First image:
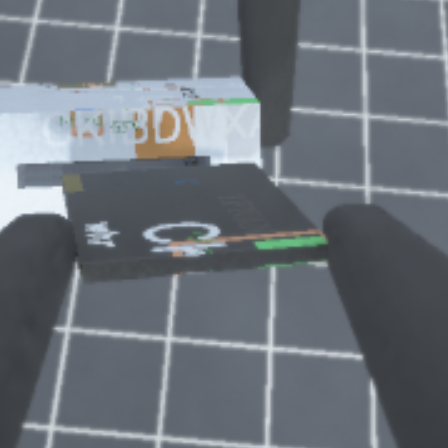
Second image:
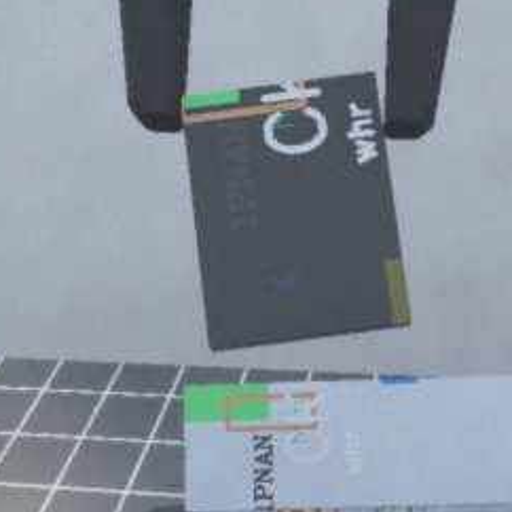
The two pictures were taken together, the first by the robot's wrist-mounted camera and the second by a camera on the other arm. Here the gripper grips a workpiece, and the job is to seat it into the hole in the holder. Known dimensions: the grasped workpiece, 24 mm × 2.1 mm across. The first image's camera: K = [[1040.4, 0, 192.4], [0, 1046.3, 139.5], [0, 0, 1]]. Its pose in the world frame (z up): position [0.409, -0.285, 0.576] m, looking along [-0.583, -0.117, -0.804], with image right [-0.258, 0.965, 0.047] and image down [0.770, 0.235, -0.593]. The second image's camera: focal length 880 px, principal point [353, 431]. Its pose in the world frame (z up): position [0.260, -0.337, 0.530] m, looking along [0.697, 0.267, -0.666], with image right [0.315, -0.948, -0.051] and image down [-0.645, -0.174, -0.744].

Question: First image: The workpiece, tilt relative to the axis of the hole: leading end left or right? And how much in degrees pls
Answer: left, 6°
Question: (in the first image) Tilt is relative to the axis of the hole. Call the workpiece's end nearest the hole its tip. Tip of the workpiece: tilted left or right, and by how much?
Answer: Left by 6°
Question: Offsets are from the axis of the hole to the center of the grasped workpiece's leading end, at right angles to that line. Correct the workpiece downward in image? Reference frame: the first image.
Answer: Yes
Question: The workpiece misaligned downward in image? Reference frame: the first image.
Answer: No
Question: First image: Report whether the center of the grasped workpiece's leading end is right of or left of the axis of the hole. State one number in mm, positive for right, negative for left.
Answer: 6
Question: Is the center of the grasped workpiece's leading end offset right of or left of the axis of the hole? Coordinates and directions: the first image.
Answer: right
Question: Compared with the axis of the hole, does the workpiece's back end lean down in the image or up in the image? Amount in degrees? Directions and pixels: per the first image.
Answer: down, 1°
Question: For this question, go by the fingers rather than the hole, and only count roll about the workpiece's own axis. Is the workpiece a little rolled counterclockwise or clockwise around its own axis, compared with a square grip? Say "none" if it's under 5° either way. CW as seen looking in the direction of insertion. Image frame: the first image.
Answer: none
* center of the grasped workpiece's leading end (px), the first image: [159, 176]
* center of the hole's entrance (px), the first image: [114, 171]
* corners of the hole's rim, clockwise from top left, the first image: [16, 164], [210, 155], [210, 179], [17, 188]
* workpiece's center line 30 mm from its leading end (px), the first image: [204, 255]
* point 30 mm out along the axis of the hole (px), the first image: [113, 243]
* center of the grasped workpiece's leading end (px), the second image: [311, 337]
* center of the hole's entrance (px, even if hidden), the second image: [360, 392]
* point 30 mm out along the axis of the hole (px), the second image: [352, 151]
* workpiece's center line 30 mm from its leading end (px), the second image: [280, 102]
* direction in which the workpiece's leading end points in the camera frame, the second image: [0.13, 0.98, -0.13]
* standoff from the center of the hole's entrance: 7 mm
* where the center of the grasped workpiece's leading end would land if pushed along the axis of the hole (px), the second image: [312, 392]
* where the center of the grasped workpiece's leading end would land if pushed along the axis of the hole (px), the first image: [157, 163]
